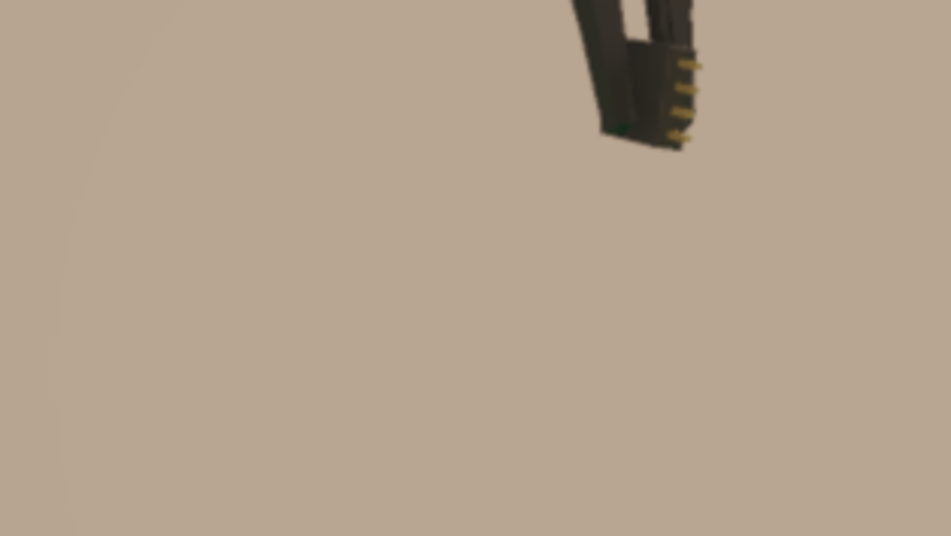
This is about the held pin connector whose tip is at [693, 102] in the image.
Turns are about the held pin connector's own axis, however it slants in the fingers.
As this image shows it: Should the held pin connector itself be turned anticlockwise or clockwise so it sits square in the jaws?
Anticlockwise
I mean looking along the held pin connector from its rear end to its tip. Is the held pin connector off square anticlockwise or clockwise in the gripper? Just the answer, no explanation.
Anticlockwise
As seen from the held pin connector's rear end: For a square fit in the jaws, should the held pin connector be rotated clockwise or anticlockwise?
Clockwise
